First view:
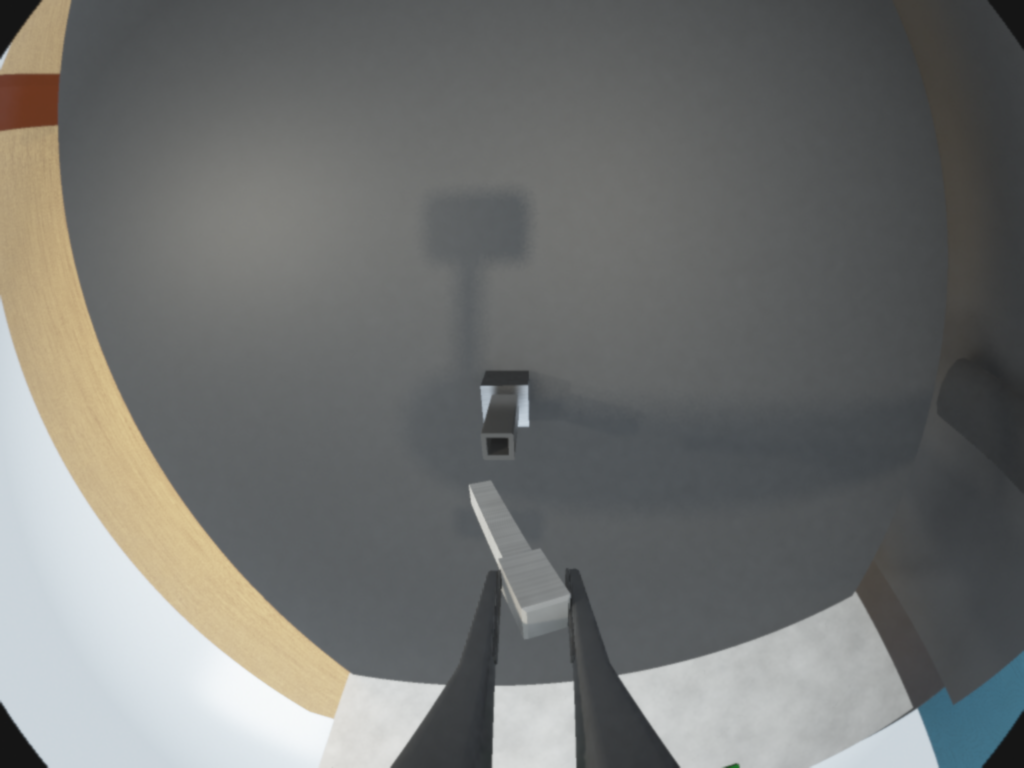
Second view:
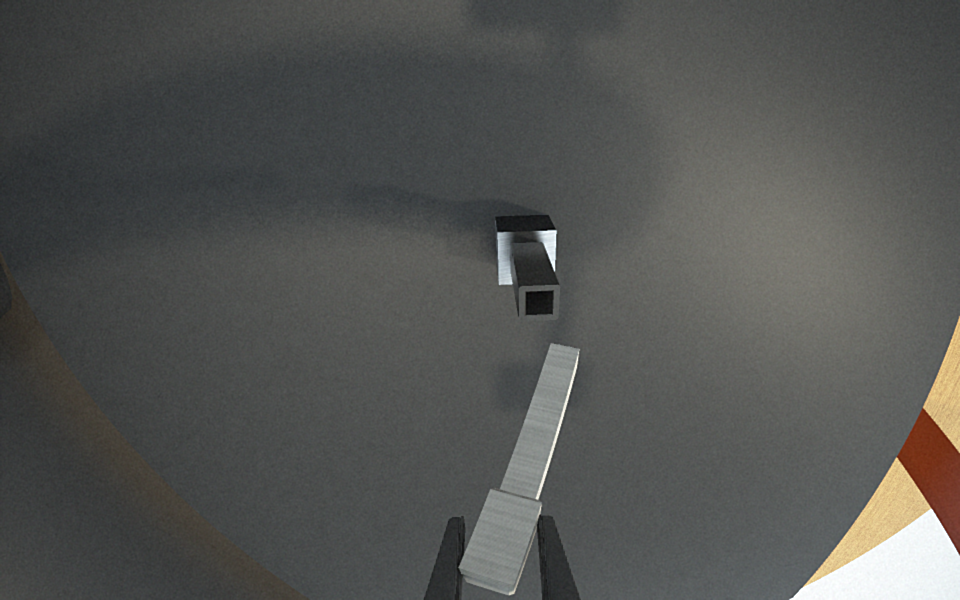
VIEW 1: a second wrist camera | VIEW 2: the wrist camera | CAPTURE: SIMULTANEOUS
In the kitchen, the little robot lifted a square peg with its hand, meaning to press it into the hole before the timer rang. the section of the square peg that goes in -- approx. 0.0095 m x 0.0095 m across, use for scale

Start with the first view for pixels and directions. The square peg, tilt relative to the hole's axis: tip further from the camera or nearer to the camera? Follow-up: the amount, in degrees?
further, 17°
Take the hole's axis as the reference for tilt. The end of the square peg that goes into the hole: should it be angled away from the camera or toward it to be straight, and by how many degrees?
Toward the camera, 17°
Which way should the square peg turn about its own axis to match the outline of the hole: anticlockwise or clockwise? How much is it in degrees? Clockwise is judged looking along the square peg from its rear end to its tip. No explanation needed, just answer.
0°
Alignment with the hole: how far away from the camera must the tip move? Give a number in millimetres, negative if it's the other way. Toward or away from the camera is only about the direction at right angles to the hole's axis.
-1.1
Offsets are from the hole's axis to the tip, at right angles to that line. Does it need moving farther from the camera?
No.
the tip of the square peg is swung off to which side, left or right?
left
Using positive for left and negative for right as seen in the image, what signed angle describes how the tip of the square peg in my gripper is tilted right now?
18°
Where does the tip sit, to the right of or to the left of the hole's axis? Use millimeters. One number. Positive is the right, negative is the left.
-3.8
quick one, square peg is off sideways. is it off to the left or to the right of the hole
to the left
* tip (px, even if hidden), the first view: (480, 491)
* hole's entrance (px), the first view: (497, 447)
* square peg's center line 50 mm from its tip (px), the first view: (516, 561)
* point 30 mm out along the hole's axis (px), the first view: (490, 485)
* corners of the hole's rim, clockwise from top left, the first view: (486, 437), (508, 438), (509, 455), (487, 455)
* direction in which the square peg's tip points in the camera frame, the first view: [-0.30, -0.19, 0.93]
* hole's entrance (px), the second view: (539, 303)
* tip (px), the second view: (564, 354)
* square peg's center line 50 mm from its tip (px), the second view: (520, 491)
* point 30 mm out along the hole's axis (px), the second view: (551, 349)
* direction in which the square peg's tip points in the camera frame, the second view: [0.34, -0.65, 0.68]
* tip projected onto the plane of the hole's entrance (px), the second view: (549, 302)
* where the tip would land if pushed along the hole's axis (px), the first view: (490, 447)
